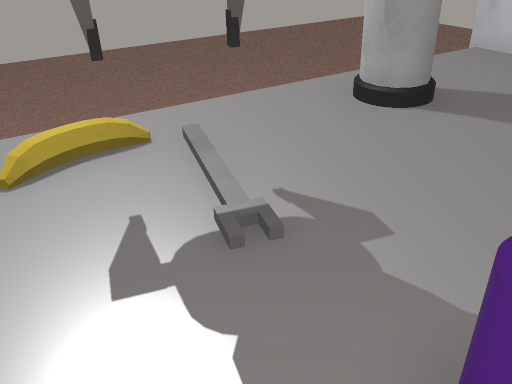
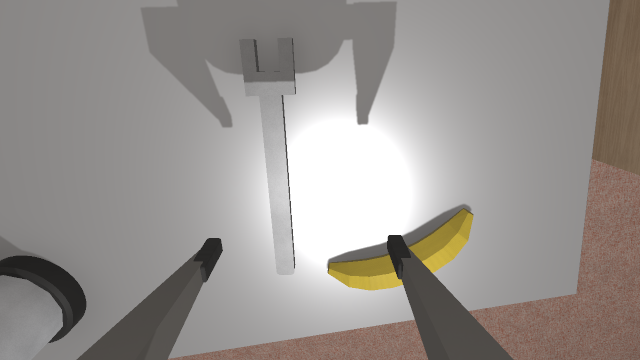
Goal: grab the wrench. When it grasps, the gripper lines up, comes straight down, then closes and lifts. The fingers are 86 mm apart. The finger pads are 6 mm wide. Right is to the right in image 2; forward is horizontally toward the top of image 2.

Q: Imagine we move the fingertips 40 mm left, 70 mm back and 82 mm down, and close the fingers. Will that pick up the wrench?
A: No.
